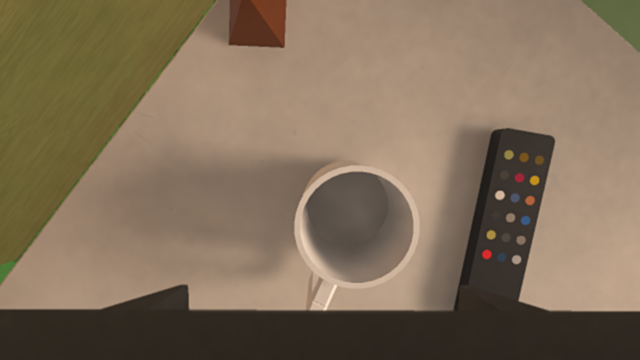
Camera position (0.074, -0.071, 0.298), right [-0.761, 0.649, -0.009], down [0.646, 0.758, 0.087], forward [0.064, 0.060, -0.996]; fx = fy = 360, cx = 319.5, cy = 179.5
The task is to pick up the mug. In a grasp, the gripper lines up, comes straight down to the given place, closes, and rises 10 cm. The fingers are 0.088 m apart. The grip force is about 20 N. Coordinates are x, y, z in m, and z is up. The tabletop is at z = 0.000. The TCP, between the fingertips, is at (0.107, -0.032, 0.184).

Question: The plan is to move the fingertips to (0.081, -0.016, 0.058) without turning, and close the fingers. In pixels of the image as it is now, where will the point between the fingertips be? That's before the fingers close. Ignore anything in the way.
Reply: (368, 217)

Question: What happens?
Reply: A finger hits the mug on the way in.

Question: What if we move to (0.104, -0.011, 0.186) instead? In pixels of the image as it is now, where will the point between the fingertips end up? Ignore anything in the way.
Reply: (372, 352)

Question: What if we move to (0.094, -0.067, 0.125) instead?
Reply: (296, 182)

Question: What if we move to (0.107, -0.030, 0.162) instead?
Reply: (326, 285)

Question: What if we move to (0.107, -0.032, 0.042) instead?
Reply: (323, 220)

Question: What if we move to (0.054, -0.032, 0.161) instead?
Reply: (430, 192)

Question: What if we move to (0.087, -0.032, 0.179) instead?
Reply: (369, 262)

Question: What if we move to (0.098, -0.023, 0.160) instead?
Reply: (355, 282)

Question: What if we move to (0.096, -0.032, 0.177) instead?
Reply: (347, 277)
